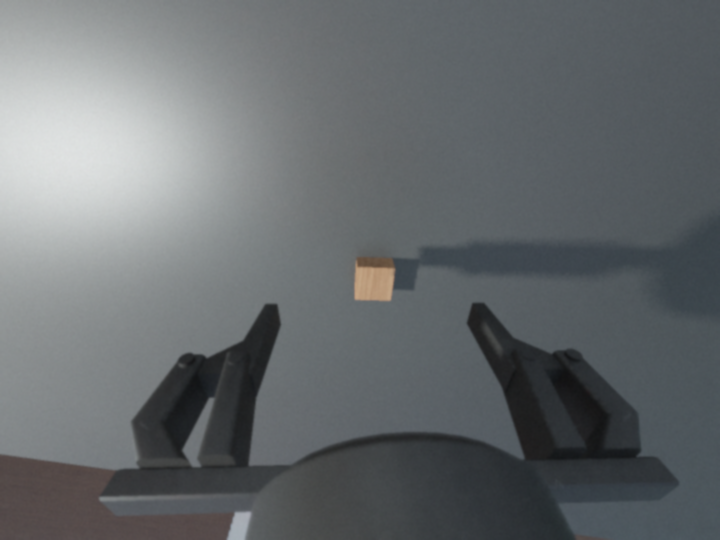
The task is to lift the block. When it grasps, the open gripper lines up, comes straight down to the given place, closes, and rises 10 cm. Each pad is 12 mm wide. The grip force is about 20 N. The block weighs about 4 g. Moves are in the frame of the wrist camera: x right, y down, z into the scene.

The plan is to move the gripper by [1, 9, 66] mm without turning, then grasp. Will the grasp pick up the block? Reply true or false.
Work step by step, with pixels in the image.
Open fingertips: [309, 311] and [430, 310]
Their height above the table: 6 mm
Way in: clear.
Between the pads: nothing. They close 8 mm to the side of it.
Answer: false

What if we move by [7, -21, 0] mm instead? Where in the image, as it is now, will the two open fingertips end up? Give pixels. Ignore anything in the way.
[296, 265] and [486, 264]

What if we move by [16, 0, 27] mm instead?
[325, 306] and [479, 305]

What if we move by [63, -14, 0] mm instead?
[428, 282] and [614, 282]

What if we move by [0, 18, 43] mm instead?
[301, 333] and [439, 331]

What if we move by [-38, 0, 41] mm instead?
[235, 303] and [376, 302]

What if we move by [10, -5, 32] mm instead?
[316, 295] and [464, 294]

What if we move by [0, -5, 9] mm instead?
[285, 301] and [461, 300]

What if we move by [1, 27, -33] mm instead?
[251, 421] and [514, 416]
